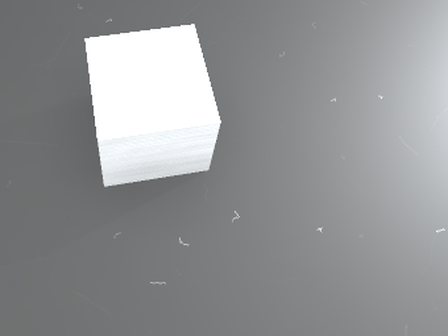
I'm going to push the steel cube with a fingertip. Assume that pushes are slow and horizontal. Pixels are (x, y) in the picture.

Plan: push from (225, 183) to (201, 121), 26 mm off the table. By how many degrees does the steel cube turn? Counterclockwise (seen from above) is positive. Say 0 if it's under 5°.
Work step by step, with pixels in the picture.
In the picture, it goes mostly up.
The center of mass is at (148, 106).
The push's line passes right of the center of mass.
Pushing up, right of the center of mass, turns it counterclockwise.
Answer: 26
